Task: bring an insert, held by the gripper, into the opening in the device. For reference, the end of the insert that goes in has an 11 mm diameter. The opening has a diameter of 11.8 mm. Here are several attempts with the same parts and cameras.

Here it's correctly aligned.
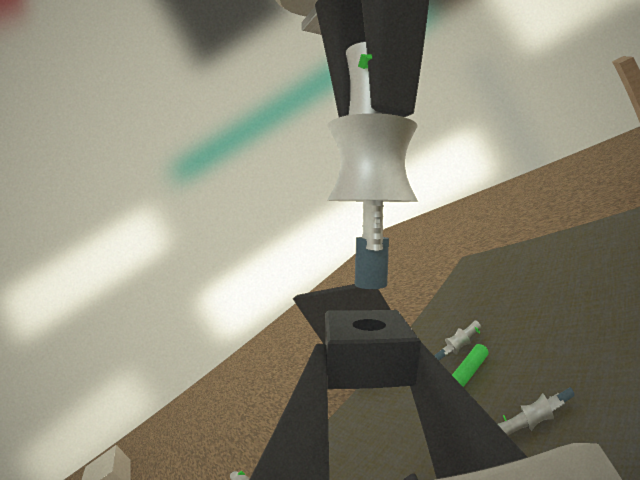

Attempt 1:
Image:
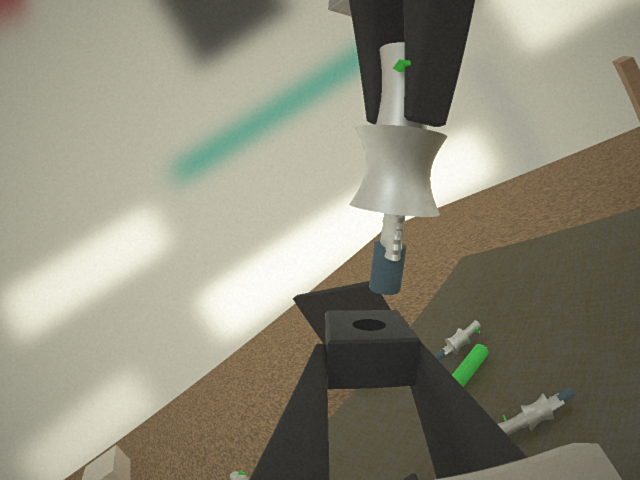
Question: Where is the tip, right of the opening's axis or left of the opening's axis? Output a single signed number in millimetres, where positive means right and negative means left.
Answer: 4.7
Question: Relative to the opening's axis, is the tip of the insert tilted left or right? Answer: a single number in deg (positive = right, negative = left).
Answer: -5
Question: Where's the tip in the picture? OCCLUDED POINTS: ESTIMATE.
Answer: [384, 289]

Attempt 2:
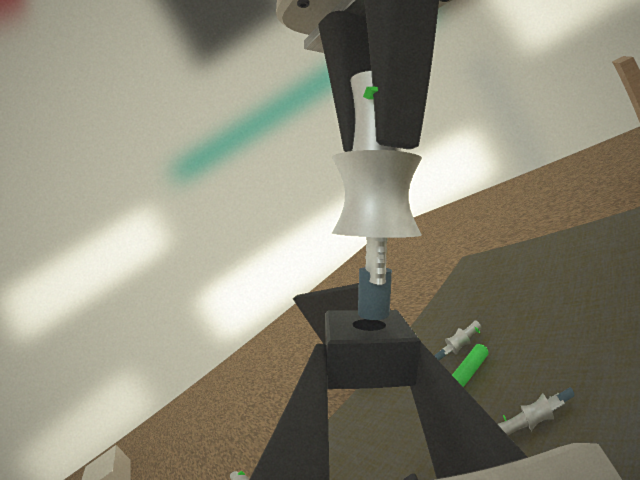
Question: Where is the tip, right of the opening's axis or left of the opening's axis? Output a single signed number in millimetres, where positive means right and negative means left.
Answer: 1.4
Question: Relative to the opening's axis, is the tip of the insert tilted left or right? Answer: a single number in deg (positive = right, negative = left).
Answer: 0
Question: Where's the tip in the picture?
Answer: [373, 315]

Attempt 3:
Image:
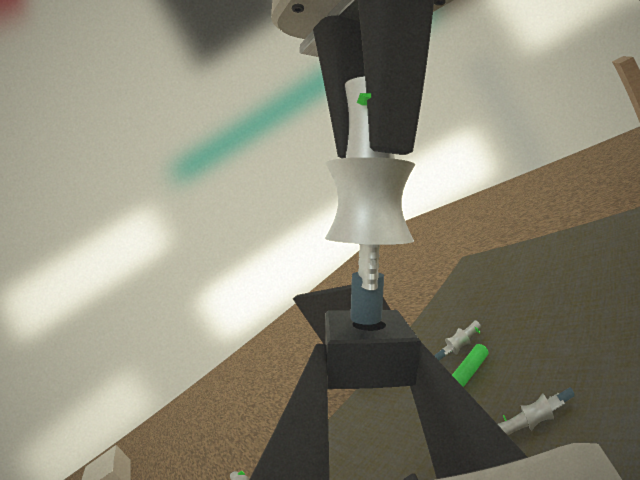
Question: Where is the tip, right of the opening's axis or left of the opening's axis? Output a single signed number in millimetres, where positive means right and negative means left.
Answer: -1.2
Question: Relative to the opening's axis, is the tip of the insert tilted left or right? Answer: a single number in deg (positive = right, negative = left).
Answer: 0
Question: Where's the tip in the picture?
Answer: [366, 319]

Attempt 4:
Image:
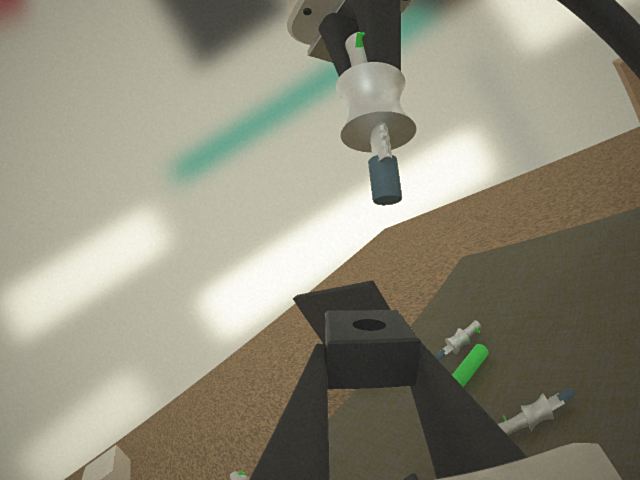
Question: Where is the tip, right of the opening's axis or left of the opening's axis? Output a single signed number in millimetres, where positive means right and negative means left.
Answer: 5.1
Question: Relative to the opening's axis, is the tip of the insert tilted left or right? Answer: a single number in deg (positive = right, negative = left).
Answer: 6
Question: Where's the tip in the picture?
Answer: [387, 200]

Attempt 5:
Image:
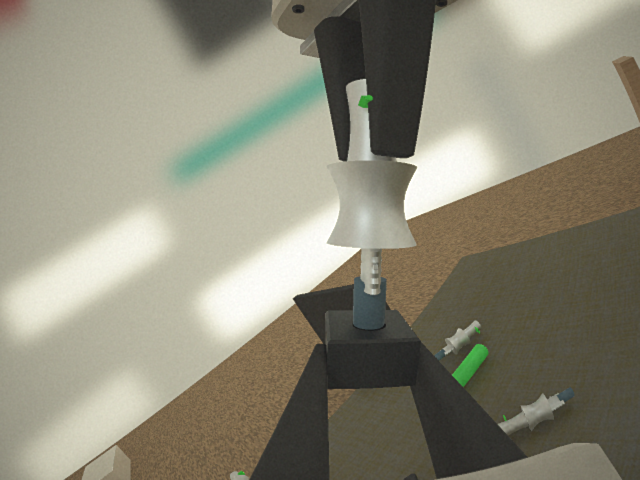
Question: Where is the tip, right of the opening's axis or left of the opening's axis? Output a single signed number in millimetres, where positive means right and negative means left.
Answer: -0.3
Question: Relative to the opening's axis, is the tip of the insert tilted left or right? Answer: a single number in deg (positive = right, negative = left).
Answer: 0
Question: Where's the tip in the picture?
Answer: [368, 324]
